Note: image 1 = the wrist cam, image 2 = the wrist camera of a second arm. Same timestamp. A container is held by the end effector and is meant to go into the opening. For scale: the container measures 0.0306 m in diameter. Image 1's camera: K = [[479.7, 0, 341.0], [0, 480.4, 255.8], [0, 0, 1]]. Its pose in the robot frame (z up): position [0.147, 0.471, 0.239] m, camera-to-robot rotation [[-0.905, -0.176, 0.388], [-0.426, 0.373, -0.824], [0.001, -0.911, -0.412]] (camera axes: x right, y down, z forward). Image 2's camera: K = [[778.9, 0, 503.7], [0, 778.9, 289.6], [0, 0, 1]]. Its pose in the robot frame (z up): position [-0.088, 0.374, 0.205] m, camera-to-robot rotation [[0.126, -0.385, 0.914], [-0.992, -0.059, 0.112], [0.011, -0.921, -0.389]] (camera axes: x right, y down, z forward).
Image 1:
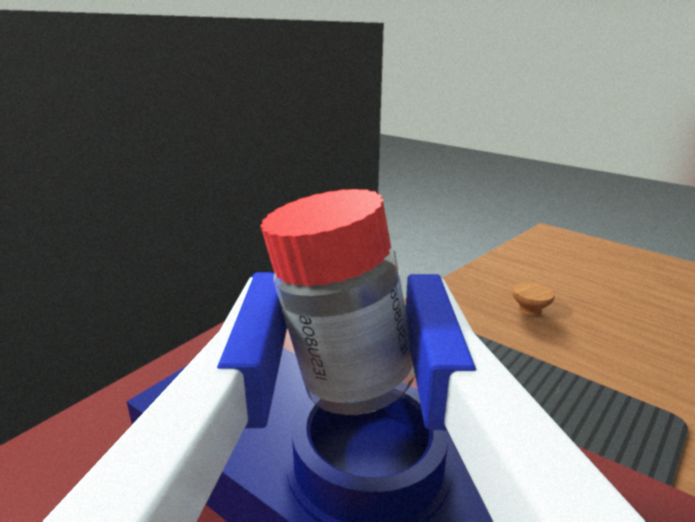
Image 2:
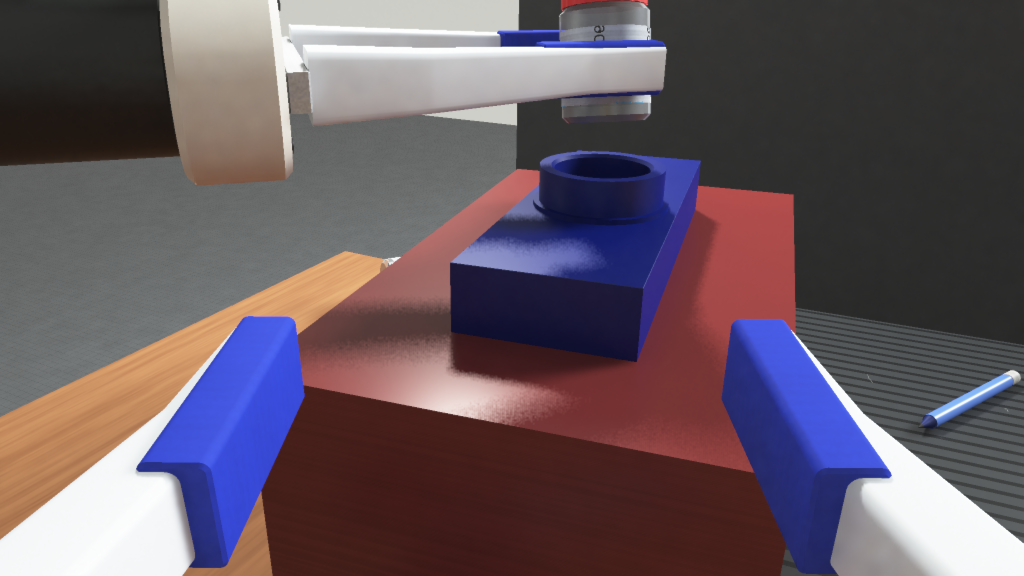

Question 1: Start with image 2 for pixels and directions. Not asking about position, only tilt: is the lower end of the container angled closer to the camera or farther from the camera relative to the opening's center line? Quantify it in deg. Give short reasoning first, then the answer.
If it were straight, the container would be seen about 79° from end-on
It's seen about 90° from end-on
Its rear end leans 90 - 79 = 11° farther from the camera, so its lower end points closer to the camera
Answer: 11 deg closer
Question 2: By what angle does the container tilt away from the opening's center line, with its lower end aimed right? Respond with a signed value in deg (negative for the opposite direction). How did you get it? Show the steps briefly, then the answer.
Lower end at (606, 121)
30 mm back along its center line: (604, 31)
If it were straight, that would be at (611, 31)
The difference has a component of 7.2 px left
At about 2.99 px/mm, that's 7.2 / 2.99 = 2.4 mm
Its rear end leans asin(2.4 / 30) = 5° that way, so its lower end points right
Answer: +5
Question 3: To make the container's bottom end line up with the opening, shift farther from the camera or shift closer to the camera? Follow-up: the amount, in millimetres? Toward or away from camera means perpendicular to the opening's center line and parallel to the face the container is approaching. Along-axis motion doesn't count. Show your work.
Image 2: lower end at (606, 121), opening at (602, 165)
Image 1: lower end at (361, 379), opening at (369, 425)
Let g be the gap along the axis, d the offset away from image 2's camera, and s the offset to the right in image 2
s ≈ 0.3 mm
In image 2 it looks 15.0 mm out along the axis: 0.97 g + 0.24 d = 15.0
In image 1 it looks -2.6 mm across the axis (right is positive): -0.93 d + 0.36 s = -2.6
Solving: g = 14.7 mm, d = 2.9 mm
Answer: 2.9 mm closer
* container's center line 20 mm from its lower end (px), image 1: (346, 318)
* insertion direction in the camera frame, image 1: [0.00, 0.91, 0.41]
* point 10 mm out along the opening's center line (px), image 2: (604, 137)
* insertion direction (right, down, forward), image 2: [-0.01, 0.92, 0.39]
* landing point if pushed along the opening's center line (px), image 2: (603, 163)
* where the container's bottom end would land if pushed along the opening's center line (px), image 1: (360, 421)
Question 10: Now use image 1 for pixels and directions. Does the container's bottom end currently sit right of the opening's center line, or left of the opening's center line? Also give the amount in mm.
2.6 mm left
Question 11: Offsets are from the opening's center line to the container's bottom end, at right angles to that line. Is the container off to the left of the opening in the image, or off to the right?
It's off to the left.
